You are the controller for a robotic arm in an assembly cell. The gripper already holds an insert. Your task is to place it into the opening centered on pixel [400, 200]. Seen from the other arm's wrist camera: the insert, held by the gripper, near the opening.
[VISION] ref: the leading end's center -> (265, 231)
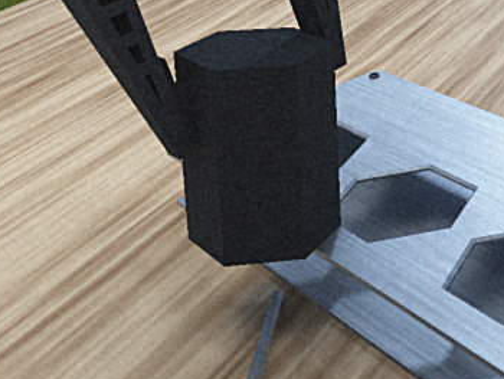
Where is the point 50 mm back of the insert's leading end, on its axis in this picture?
(255, 60)

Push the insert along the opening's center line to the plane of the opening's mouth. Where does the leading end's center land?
(267, 238)

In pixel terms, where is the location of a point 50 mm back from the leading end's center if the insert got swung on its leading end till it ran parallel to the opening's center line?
(236, 65)

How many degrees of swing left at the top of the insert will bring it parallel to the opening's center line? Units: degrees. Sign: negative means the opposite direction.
+6

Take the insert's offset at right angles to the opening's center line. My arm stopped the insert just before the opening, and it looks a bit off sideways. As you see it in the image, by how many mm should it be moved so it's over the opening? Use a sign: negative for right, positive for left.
-38.8 mm

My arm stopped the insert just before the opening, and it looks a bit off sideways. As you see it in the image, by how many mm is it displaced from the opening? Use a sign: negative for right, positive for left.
+38.8 mm

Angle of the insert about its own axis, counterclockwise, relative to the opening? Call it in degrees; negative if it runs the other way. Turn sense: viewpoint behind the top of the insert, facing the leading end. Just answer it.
0

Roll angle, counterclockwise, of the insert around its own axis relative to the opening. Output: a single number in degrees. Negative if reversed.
0

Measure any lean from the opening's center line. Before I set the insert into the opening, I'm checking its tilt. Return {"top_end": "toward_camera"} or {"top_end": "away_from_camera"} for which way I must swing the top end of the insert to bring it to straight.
{"top_end": "toward_camera"}

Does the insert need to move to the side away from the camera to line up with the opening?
Yes

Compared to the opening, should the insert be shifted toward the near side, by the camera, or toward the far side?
Toward the far side, 7.4 mm.
